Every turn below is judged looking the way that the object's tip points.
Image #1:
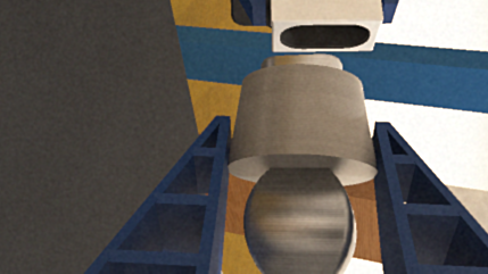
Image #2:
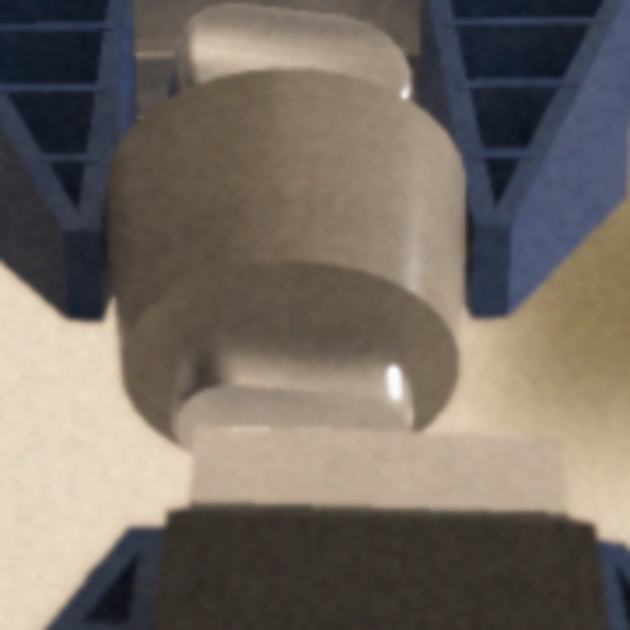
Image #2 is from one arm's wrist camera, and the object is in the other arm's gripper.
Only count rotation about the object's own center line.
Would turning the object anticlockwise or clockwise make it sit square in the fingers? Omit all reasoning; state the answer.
clockwise
